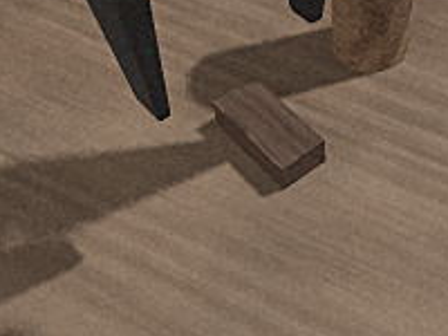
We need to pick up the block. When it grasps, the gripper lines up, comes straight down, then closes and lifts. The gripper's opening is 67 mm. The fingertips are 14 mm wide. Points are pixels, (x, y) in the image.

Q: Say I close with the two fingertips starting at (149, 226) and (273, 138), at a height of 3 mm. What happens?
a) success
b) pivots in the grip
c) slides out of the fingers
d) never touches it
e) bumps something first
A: e
